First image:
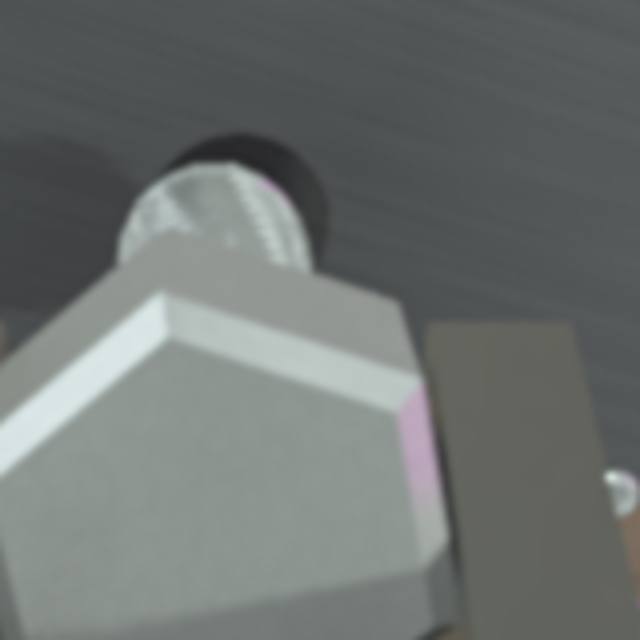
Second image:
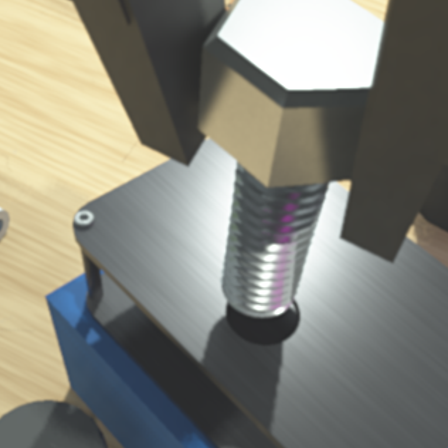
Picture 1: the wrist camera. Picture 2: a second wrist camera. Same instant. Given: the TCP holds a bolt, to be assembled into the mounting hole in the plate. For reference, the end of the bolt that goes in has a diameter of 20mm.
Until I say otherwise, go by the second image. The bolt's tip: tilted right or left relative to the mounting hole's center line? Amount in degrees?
0 deg

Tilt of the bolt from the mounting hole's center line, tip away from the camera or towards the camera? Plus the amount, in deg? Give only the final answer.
0 deg

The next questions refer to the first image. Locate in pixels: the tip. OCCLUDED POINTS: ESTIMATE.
[214, 253]

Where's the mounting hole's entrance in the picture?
[238, 223]

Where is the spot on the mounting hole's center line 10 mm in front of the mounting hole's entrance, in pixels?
[239, 249]

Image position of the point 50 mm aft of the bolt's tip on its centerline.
[213, 442]

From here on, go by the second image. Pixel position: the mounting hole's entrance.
[263, 312]

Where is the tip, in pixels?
[258, 286]

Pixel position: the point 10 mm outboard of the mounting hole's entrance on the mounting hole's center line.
[268, 290]

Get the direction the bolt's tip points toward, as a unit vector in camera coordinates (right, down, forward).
[-0.14, 0.57, 0.81]

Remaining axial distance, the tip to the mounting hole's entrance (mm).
10.0 mm

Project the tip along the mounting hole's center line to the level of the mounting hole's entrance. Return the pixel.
[253, 308]

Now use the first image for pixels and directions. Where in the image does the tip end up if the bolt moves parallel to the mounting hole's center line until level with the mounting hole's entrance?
[214, 227]
